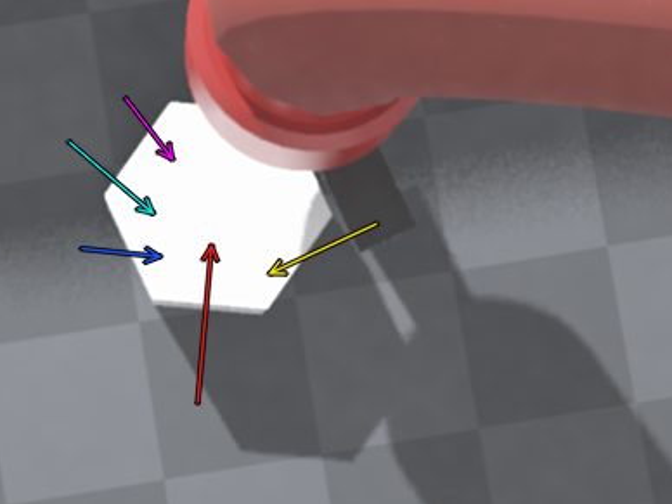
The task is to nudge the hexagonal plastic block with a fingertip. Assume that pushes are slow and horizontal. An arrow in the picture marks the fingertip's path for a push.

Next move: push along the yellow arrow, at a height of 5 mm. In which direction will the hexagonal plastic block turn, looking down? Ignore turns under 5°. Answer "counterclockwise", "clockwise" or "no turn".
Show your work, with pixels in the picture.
The push goes from (376, 223) to (270, 273).
In the picture, it goes mostly left.
The center of mass is at (217, 211). Projected to the push's height, it's at (215, 215).
The push's line passes below the center of mass.
Pushing left, below the center of mass, turns it clockwise.
Answer: clockwise
